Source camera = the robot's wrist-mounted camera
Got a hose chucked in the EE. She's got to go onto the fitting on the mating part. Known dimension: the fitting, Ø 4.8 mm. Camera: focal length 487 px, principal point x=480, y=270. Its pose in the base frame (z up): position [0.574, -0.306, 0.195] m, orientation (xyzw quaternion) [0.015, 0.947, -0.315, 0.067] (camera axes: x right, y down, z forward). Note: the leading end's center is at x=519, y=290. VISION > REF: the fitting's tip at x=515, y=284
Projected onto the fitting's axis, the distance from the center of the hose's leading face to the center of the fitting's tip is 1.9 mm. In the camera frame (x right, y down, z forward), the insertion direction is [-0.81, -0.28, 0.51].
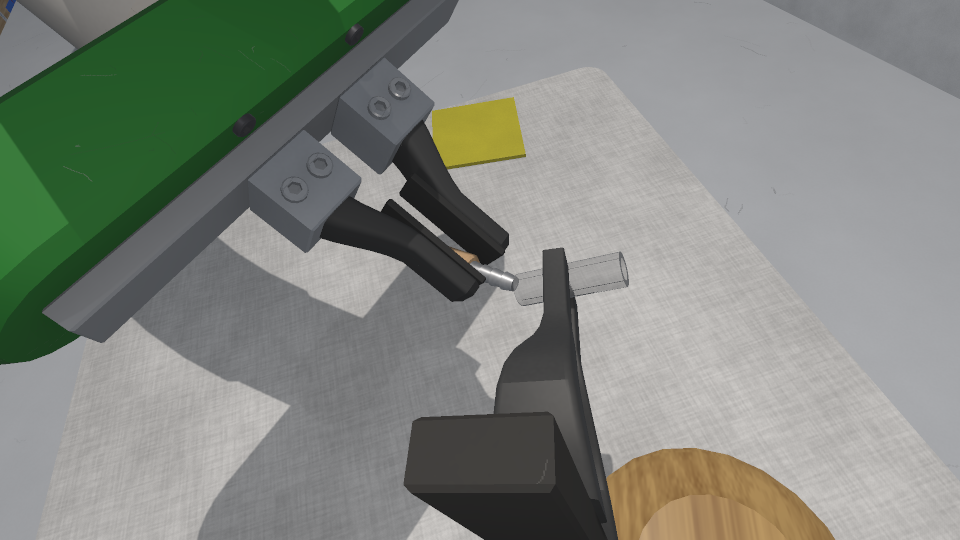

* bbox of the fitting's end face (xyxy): [510, 277, 518, 291]
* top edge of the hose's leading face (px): x=517, y=274
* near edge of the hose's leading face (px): x=512, y=287
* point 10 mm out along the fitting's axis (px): x=550, y=296
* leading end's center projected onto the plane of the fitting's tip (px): x=512, y=287
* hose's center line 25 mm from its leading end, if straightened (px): x=615, y=323

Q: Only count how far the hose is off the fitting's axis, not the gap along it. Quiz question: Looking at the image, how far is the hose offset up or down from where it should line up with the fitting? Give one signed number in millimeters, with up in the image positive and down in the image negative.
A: -1.1 mm

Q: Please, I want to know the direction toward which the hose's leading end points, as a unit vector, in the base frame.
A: [0.93, -0.09, -0.35]

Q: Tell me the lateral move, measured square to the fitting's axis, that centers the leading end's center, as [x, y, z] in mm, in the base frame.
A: [-0.6, -1.0, 0.1]

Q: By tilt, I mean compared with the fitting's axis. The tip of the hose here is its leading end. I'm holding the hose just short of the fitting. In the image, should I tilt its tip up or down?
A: Up

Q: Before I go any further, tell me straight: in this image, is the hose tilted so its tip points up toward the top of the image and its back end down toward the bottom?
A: No
